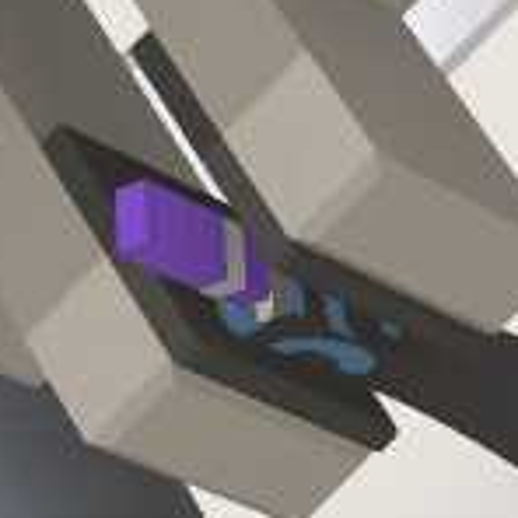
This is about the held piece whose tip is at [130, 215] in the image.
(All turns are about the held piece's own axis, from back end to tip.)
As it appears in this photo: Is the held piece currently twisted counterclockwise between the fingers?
no
